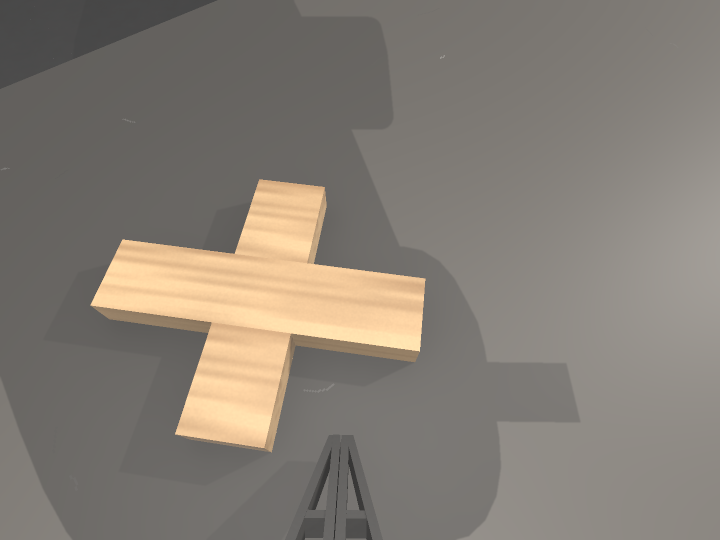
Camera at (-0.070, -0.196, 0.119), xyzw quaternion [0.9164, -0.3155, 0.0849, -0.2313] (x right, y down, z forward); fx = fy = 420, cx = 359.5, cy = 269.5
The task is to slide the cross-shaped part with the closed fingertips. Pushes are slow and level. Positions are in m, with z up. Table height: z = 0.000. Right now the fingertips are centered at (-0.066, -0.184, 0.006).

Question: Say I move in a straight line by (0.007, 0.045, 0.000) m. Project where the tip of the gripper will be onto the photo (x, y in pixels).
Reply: (267, 298)

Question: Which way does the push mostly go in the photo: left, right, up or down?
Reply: up

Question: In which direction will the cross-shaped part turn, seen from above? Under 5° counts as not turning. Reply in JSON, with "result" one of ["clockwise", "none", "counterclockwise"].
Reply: {"result": "none"}

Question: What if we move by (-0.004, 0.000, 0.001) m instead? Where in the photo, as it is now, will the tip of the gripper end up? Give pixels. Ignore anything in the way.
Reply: (326, 454)
